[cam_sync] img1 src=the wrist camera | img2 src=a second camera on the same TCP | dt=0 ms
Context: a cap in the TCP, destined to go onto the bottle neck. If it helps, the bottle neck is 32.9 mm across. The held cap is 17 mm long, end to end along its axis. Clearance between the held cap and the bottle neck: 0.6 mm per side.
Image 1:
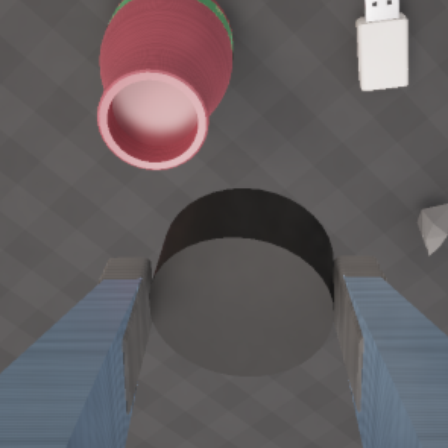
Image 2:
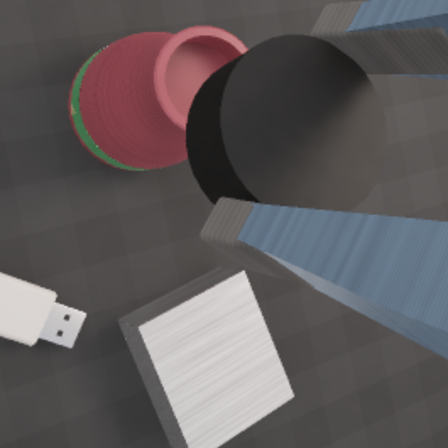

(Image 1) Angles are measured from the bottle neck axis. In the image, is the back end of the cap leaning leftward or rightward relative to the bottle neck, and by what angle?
Leftward, 5°

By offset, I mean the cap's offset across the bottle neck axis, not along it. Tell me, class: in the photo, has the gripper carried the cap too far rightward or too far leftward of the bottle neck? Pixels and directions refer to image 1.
It has carried it too far rightward.

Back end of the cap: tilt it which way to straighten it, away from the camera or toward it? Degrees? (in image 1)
Toward the camera, 3°
